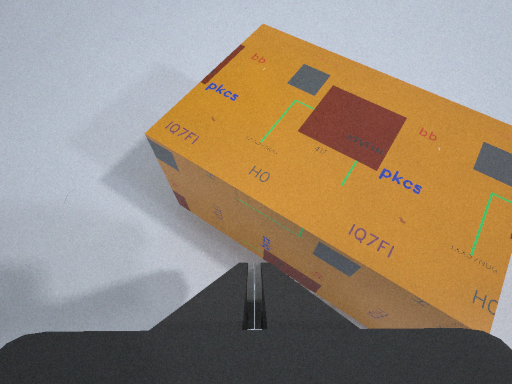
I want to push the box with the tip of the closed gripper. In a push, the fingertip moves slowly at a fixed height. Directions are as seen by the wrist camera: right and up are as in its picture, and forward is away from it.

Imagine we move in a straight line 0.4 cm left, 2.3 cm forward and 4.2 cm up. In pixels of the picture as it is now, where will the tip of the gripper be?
(244, 166)

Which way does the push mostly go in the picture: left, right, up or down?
up

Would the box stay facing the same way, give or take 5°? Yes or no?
No

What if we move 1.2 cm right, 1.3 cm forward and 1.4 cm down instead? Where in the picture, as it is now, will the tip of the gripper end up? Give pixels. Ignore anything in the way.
(283, 299)

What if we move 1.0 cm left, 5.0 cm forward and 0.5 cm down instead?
(236, 258)

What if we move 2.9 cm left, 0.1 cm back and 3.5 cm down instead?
(176, 369)
